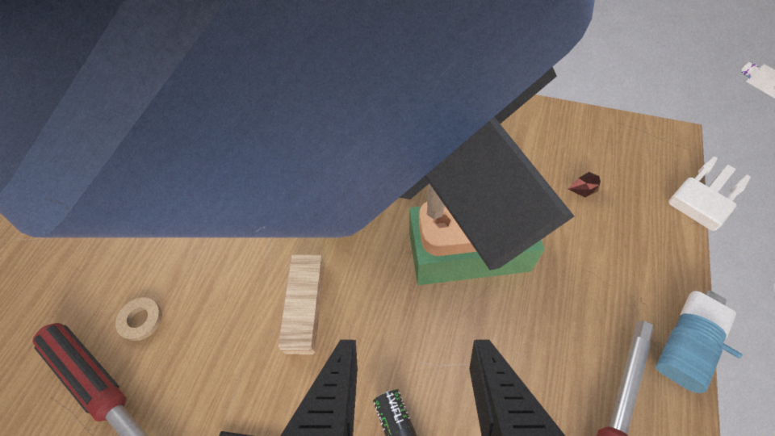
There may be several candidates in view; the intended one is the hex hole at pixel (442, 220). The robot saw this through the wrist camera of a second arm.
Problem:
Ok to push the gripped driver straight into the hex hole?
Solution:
No. Tilt the gripped driver's top 2.4 deg left and 9.1 deg away from the camera, pivoting on its bottom. Turn it 16.1 deg clockwise, as seen from its top. Move the gripped driver 4 mm right and 9 mm away from the camera. Then push it straight in.
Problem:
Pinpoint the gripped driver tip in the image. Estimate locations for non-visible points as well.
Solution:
(434, 211)
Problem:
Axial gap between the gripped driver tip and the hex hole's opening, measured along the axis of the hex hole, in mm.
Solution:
23 mm
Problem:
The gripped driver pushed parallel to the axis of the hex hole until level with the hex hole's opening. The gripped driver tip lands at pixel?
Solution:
(432, 234)
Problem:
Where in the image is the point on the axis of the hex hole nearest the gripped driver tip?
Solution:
(445, 196)
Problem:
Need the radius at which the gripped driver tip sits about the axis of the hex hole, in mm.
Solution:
10
